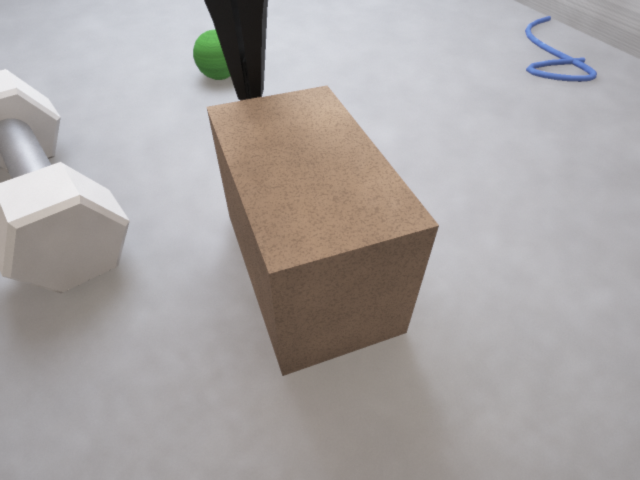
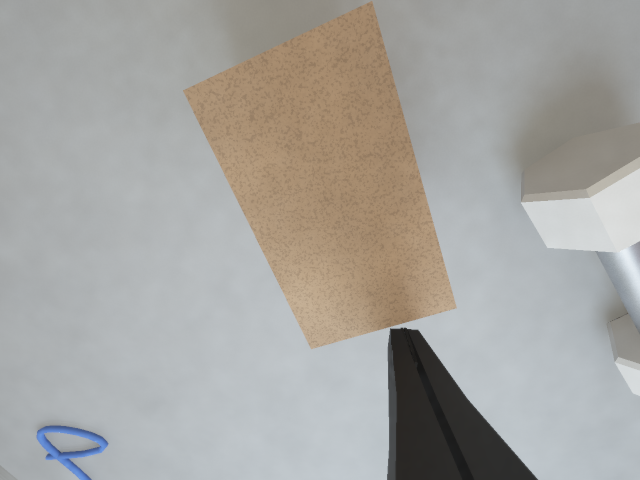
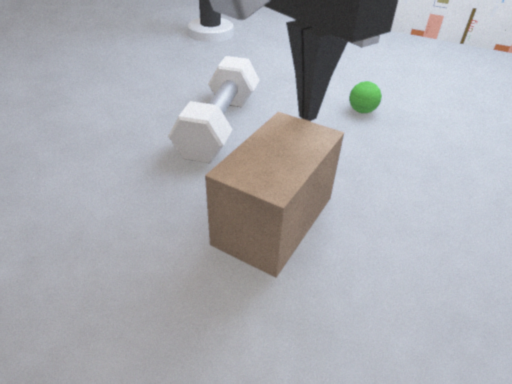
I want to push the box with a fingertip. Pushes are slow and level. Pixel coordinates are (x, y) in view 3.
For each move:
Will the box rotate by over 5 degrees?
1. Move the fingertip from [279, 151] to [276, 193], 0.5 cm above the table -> No
